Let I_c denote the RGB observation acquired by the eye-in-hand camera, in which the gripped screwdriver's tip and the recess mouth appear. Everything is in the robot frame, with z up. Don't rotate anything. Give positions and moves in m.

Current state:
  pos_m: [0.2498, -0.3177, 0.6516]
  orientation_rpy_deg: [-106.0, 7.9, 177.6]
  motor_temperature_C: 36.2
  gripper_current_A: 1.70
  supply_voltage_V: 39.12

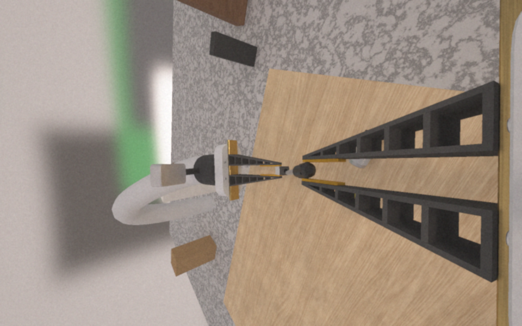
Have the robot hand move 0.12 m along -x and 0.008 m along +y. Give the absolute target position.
[0.1298, -0.3097, 0.6516]
